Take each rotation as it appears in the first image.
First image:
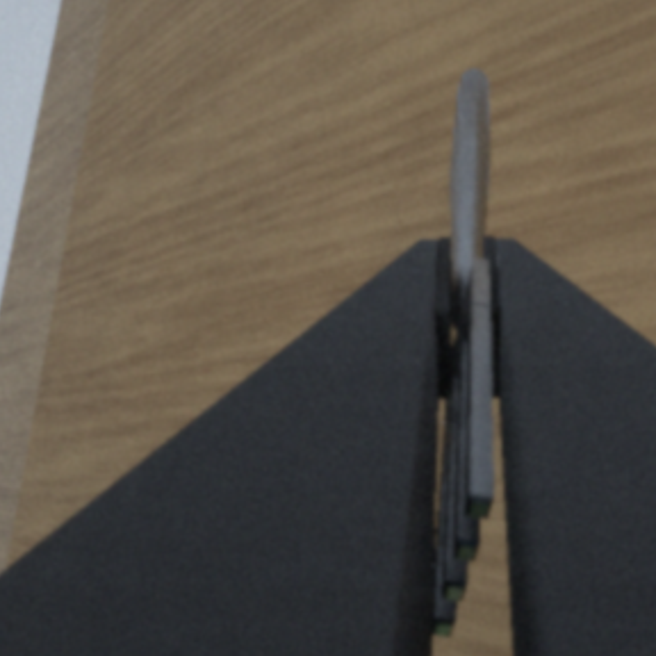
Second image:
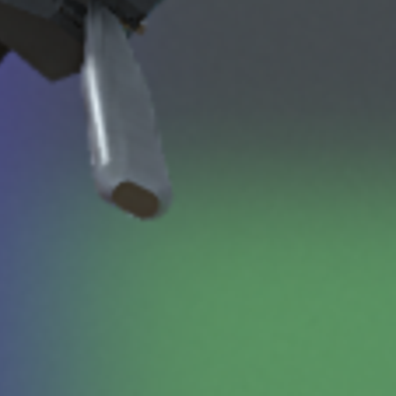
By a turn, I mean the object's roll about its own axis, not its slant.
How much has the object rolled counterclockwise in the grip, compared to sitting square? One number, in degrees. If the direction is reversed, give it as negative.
-12
